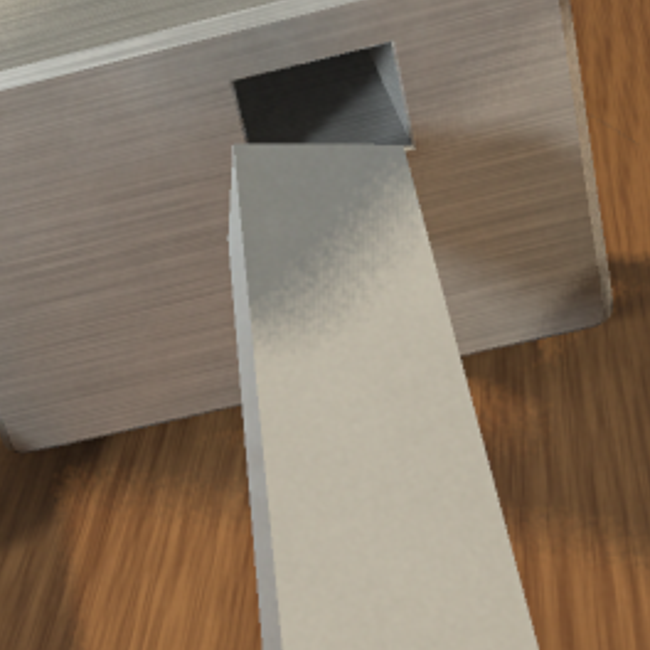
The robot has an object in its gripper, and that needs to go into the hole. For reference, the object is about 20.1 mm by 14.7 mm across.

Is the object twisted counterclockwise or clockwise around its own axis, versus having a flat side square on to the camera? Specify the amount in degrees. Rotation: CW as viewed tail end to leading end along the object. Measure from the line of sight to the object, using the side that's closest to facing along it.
Clockwise, 12°
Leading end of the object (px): [313, 192]

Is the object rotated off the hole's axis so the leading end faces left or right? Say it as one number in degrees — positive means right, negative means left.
5

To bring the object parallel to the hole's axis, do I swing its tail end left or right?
Right
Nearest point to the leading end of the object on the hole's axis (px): [347, 181]
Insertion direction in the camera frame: [-0.01, -0.41, 0.91]

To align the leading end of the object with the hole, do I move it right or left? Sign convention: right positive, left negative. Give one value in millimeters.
4

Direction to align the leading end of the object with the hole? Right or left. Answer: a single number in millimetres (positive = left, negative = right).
-4
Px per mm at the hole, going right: 7.6
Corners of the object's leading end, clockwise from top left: [233, 143], [403, 144], [390, 240], [228, 238]
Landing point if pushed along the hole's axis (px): [293, 125]

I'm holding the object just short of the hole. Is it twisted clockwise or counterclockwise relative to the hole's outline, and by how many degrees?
Clockwise, 15 degrees.

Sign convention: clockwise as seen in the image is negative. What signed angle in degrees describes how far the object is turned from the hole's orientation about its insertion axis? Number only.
-15
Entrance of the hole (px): [323, 115]

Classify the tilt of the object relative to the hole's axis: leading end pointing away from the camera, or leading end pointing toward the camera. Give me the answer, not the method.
Toward

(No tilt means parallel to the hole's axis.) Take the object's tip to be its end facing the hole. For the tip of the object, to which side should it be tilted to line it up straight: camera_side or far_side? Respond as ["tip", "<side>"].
["tip", "far_side"]
